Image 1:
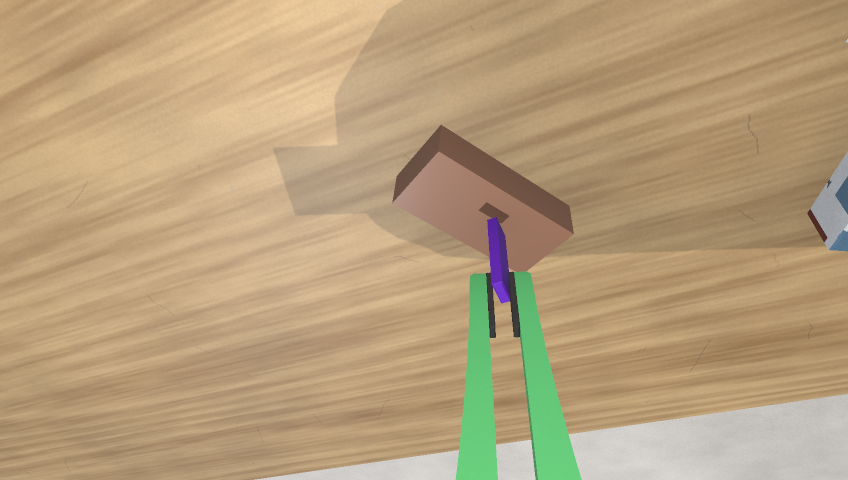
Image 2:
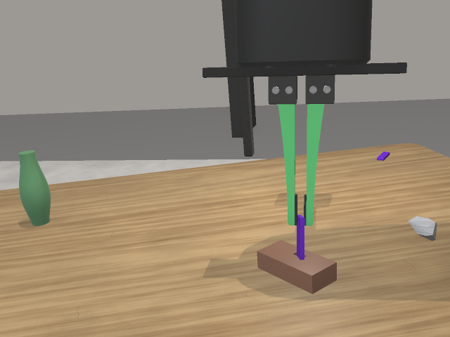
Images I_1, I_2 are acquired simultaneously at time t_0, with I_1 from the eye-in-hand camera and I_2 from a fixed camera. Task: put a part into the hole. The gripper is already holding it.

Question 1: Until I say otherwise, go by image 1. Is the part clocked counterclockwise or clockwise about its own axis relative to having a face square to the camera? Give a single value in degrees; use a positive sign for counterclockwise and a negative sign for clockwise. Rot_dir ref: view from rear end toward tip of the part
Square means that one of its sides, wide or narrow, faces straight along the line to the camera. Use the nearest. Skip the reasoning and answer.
16

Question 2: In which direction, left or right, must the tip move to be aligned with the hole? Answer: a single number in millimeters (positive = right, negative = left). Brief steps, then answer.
Tip at [496, 227], hole at [494, 213]
Gap along the axis ≈ 0.5 mm
Pushed straight in, it lands at [496, 225]
Its miss has a component of 1.8 px right
Scale that way ≈ 3.44 px/mm
Offset = 1.8 / 3.44 = 0.5 mm
Answer: -0.5

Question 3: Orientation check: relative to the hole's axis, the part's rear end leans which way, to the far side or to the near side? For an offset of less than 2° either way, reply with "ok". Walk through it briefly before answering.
If it were straight, the part would be seen about 43° from end-on
It's seen about 38° from end-on
Its rear end leans 43 - 38 = 5° to the near side, so its tip points to the far side
Answer: near side

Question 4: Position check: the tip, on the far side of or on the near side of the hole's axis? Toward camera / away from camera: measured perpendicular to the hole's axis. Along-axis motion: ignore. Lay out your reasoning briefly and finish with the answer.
Image 1: tip at [496, 227], hole at [494, 213]
Image 2: tip at [300, 257], hole at [299, 255]
Let g be the gap along the axis, d the offset away from image 1's camera, and s the offset to the right in image 1
s ≈ 0.5 mm
In image 1 it looks 4.1 mm out along the axis: 0.67 g + 0.74 d = 4.1
In image 2 it looks -1.9 mm out along the axis: 0.89 g - 0.45 d - 0.03 s = -1.9
Solving: g = 0.5 mm, d = 5.1 mm
Answer: far side

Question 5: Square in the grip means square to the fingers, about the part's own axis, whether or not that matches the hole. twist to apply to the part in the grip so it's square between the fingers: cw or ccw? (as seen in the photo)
cw

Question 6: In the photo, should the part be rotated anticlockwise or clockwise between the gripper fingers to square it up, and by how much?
It should be rotated 19° clockwise between the fingers.

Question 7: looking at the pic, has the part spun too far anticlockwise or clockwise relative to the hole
clockwise

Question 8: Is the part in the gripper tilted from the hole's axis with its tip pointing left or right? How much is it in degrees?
2° left
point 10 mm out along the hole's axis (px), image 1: [494, 237]
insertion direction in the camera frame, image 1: [0.07, -0.70, 0.71]
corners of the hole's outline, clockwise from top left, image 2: [293, 254], [297, 252], [306, 256], [302, 258]
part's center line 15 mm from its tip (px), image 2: [300, 235]
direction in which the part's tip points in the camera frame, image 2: [0.02, 0.98, 0.20]
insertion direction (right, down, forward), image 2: [0.08, 0.96, 0.28]
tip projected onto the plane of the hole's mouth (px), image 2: [300, 258]

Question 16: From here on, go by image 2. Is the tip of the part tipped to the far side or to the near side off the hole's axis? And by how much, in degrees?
6° to the near side

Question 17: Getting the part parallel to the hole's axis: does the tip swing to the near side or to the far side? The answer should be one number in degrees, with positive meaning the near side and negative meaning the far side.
-6

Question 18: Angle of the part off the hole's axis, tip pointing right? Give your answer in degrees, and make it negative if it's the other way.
-2

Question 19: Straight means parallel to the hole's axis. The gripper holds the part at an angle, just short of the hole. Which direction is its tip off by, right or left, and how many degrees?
Left, 2 degrees
